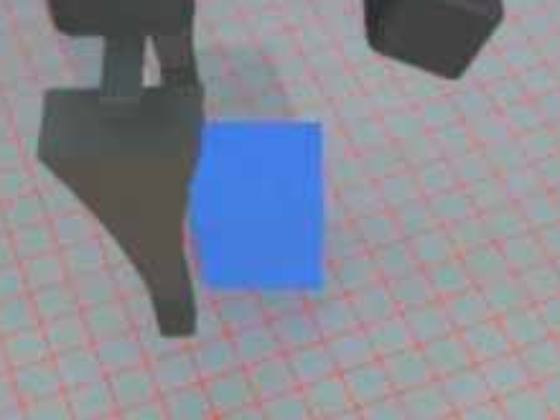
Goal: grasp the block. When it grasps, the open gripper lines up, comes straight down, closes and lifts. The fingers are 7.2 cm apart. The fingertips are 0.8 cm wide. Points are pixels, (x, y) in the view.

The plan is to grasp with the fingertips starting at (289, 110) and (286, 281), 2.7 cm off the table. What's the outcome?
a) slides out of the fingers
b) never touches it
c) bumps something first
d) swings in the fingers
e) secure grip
e
